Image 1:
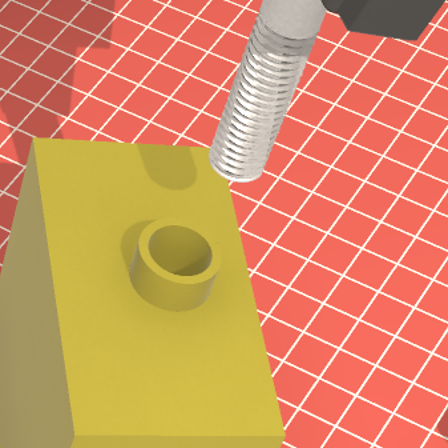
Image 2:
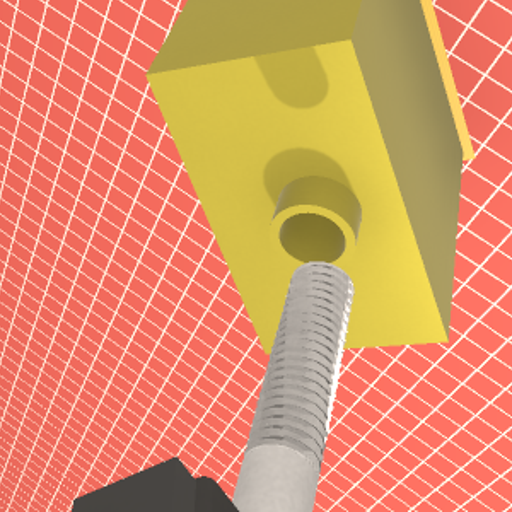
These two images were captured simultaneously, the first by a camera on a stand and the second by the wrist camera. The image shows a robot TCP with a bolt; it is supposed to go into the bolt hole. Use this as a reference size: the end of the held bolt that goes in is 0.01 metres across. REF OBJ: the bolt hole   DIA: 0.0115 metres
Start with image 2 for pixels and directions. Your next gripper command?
Move the bolt 0.3 cm left and 0.8 cm away from the camera. Then push it straight in.
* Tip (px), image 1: (235, 162)
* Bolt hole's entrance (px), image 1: (180, 250)
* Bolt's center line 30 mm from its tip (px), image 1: (285, 29)
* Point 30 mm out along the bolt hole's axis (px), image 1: (224, 129)
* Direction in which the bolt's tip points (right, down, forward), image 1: [-0.25, 0.59, 0.77]
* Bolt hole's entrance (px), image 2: (312, 239)
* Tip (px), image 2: (322, 284)
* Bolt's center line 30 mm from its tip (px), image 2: (284, 452)
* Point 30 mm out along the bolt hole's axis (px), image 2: (276, 378)
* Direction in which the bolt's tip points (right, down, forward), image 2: [0.21, -0.50, 0.84]
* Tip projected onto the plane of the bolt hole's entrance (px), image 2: (339, 210)
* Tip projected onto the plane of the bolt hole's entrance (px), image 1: (210, 228)
